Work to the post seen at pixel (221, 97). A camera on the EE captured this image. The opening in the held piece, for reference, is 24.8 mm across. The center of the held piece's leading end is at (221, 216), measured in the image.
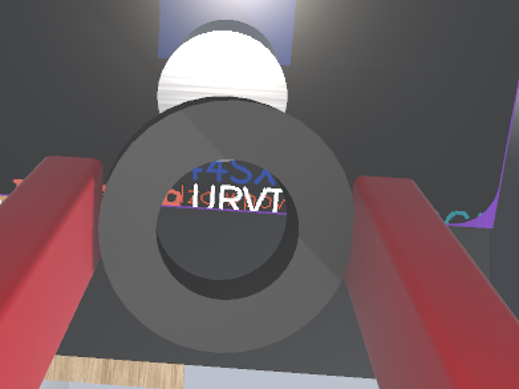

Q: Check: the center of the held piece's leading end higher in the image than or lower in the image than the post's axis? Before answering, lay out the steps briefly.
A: Leading end at (221, 216), post at (221, 97)
Gap along the axis ≈ 5.8 mm
Pushed straight on, it lands at (221, 207)
Its miss has a component of 110.0 px down in the image
Scale that way ≈ 5.17 px/mm
Offset = 110.0 / 5.17 = 21.3 mm
Answer: Lower

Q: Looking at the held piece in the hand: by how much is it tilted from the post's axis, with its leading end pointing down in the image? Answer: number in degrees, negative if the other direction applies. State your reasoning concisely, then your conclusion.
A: Leading end at (221, 216)
10 mm back along its center line: (226, 227)
If it were straight, that would be at (219, 232)
The difference has a component of 5.1 px up in the image
At about 5.4 px/mm, that's 5.1 / 5.4 = 0.9 mm
Its back end leans asin(0.9 / 10) = 5° that way, so its leading end points down in the image
Answer: 5
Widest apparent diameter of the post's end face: 131 px
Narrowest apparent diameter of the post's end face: 129 px
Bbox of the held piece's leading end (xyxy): [102, 96, 338, 328]
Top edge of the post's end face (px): (222, 30)
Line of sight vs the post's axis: 9°
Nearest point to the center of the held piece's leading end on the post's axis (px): (221, 102)
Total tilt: 8°
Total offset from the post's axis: 21.3 mm
